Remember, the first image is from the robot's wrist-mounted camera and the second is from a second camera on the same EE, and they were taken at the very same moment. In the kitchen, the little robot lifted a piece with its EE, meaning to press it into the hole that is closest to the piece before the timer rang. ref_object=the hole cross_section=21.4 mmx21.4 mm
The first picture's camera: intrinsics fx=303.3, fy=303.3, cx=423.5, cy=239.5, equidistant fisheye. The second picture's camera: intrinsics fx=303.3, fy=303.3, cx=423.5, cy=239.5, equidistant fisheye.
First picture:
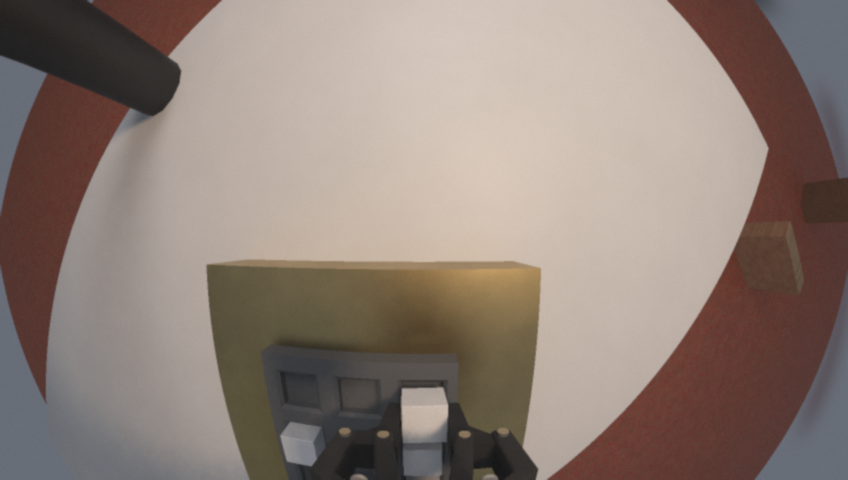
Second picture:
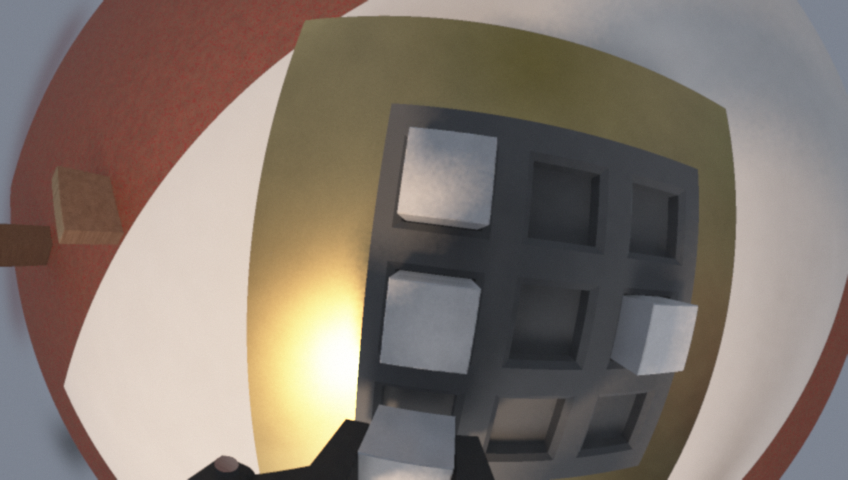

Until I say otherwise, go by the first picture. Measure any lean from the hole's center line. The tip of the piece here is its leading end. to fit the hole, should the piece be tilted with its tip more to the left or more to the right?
right
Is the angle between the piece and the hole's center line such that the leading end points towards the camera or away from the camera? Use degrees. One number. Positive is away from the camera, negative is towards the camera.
+4
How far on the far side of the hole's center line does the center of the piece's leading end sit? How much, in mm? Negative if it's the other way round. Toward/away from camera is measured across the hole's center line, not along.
-1.0
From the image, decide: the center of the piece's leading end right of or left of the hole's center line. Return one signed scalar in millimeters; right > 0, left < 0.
0.0
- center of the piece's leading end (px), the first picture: (422, 405)
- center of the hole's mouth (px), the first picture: (422, 401)
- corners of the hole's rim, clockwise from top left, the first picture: (401, 383), (443, 383), (442, 417), (402, 417)
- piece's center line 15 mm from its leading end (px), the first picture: (424, 419)
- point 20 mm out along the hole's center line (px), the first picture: (422, 422)
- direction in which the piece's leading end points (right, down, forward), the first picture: [-0.05, 0.07, 1.00]
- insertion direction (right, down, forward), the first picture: [0.00, 0.00, 1.00]
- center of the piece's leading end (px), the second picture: (412, 438)
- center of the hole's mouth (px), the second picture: (414, 424)
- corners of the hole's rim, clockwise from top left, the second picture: (381, 388), (457, 398), (446, 455), (376, 445)
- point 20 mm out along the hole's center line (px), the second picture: (409, 468)
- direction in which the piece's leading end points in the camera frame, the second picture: [0.10, -0.05, 0.99]
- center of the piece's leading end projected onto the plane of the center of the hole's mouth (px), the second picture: (414, 427)
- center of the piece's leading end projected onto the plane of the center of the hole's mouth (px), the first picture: (422, 399)
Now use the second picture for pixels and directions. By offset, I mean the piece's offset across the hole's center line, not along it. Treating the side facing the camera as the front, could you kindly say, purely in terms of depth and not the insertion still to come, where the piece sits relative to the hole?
Behind it
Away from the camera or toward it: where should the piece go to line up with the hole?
Toward it
